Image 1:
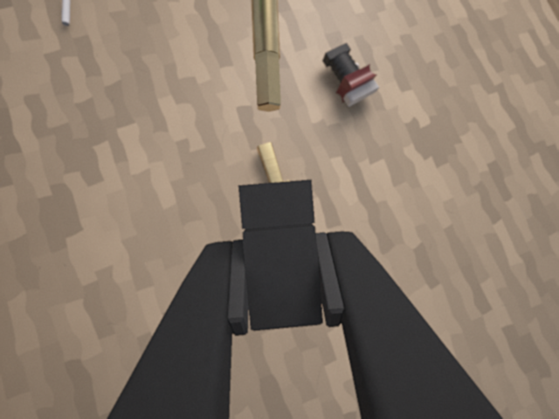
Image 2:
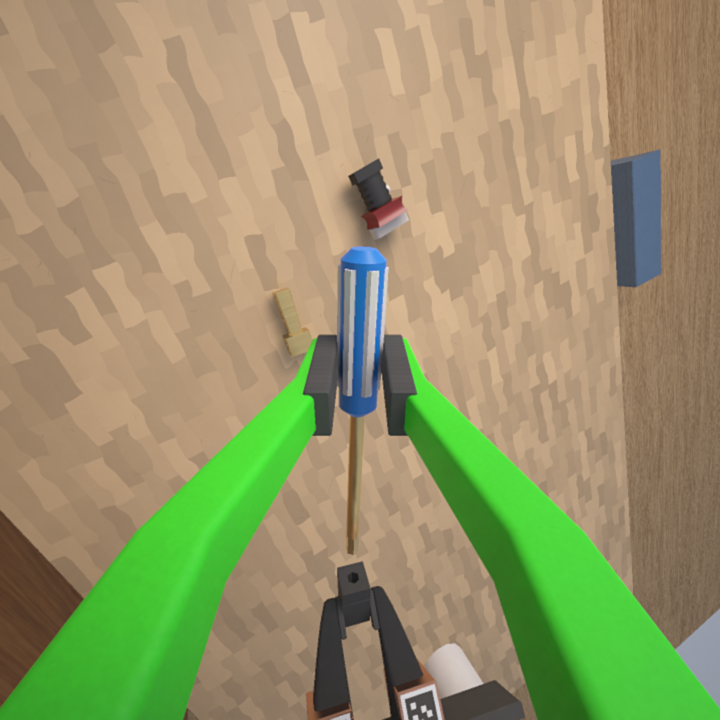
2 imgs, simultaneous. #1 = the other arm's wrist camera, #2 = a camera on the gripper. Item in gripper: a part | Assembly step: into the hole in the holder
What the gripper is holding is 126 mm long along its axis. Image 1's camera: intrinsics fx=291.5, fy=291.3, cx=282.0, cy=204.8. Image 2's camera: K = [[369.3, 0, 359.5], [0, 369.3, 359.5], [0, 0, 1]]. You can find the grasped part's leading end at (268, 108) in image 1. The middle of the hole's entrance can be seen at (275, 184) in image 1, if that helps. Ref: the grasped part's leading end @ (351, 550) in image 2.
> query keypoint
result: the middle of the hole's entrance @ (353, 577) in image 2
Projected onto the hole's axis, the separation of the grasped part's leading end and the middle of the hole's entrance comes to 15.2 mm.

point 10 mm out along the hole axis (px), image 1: (270, 131)
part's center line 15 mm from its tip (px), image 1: (265, 32)
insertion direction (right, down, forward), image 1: [0.08, 1.00, 0.01]
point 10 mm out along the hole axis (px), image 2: (353, 563)
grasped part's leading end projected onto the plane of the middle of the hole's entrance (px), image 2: (352, 572)
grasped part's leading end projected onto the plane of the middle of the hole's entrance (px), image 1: (275, 185)
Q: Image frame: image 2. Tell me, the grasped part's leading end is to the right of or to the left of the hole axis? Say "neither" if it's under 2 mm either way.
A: neither
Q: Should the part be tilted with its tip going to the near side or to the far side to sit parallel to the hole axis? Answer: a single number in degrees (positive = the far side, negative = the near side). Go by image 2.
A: 1
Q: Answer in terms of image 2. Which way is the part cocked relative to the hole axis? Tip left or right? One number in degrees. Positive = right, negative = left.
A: -2
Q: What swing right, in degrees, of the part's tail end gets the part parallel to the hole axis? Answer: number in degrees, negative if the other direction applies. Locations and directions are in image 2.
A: -2
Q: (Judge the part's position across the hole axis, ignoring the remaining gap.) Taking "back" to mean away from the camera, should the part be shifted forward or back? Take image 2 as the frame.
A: forward
